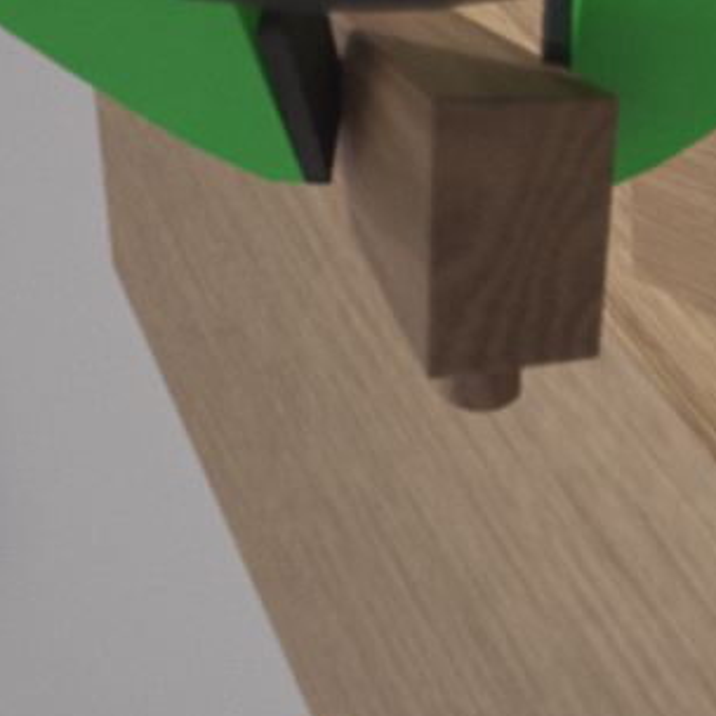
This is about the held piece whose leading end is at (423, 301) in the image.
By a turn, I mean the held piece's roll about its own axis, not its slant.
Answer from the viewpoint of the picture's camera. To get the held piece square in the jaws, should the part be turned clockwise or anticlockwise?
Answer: clockwise

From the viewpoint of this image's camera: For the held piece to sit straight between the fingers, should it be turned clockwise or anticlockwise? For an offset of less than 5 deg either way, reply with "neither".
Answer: clockwise
